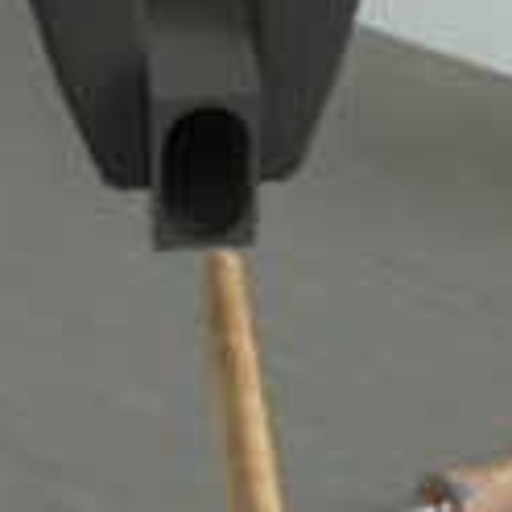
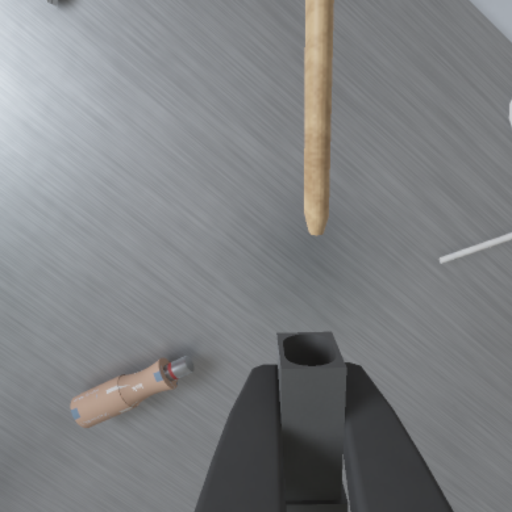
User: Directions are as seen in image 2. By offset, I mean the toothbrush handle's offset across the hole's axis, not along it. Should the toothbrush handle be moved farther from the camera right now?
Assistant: Yes
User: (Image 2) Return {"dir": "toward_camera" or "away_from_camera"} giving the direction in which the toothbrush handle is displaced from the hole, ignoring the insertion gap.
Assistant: {"dir": "toward_camera"}
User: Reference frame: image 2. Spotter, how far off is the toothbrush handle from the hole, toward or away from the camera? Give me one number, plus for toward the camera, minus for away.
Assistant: +2.6 mm
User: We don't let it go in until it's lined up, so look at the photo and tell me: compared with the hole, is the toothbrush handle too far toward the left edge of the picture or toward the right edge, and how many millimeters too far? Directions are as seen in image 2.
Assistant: Toward the right edge, 1.2 mm
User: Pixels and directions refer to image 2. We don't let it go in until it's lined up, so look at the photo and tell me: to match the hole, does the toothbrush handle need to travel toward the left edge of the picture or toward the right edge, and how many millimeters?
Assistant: Toward the left edge, 1.2 mm
